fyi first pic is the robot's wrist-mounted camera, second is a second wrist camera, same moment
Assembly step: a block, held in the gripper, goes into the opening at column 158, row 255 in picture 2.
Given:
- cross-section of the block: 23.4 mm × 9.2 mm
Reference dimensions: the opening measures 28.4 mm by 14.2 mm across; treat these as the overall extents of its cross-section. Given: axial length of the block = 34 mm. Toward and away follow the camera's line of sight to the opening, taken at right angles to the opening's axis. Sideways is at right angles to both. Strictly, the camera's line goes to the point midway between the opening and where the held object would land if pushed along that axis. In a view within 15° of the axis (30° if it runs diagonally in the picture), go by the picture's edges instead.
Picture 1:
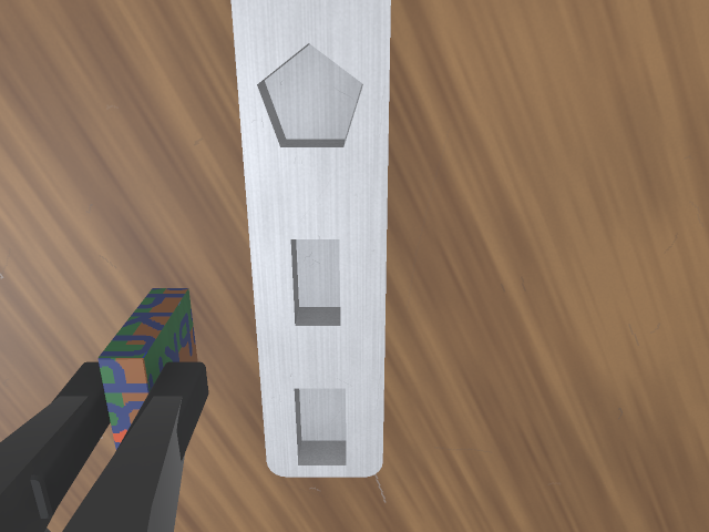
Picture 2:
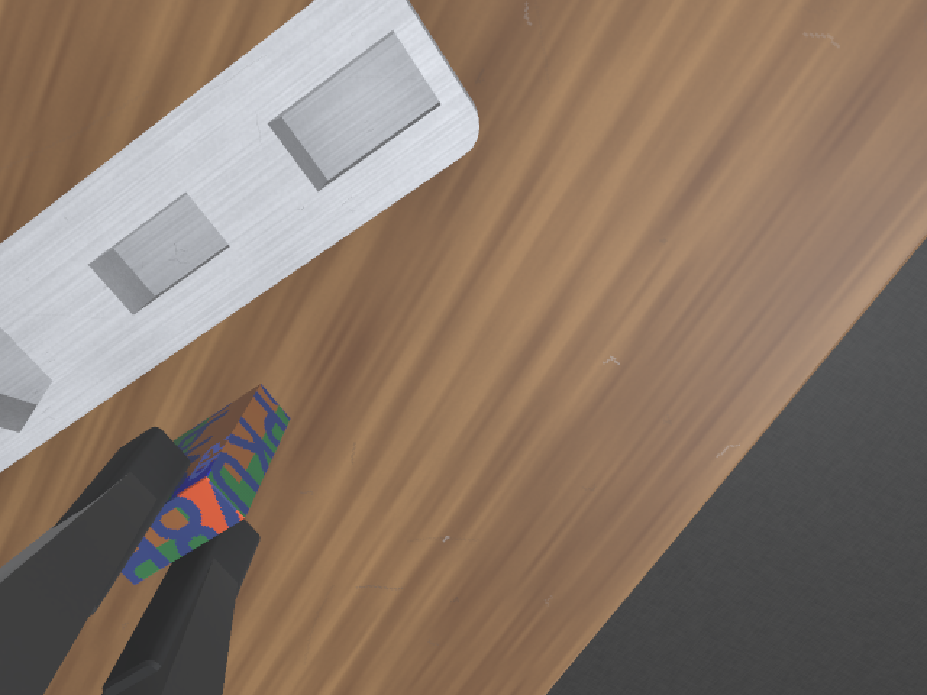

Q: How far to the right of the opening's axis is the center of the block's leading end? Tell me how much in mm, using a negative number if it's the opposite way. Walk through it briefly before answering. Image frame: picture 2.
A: Leading end at [230, 430], opening at [158, 255]
Gap along the axis ≈ 26.9 mm
Pushed straight in, it lands at [263, 373]
Its miss has a component of 88.5 px right
Scale that way ≈ 4.46 px/mm
Offset = 88.5 / 4.46 = 19.8 mm
So: 19.8
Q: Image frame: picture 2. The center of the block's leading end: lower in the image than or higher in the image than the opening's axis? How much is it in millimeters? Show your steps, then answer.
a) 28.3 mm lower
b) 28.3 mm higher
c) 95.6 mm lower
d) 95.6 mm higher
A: Leading end at [230, 430], opening at [158, 255]
Gap along the axis ≈ 26.9 mm
Pushed straight in, it lands at [263, 373]
Its miss has a component of 119.4 px toward the bottom of the picture
Scale that way ≈ 4.22 px/mm
Offset = 119.4 / 4.22 = 28.3 mm
So: a
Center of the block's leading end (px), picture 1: [176, 328]
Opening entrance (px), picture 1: [316, 283]
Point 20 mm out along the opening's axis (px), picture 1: [311, 314]
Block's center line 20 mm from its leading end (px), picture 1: [151, 370]
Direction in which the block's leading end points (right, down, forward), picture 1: [0.00, -0.38, 0.93]
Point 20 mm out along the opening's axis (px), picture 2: [120, 283]
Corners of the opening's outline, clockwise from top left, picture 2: [87, 264], [185, 191], [230, 246], [133, 315]
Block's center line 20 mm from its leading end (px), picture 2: [197, 485]
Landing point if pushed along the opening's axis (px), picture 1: [202, 286]
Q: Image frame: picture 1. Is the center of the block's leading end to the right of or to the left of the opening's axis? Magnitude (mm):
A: Left, 31.5 mm
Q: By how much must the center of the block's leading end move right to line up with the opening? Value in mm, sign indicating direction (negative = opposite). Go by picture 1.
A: 31.5
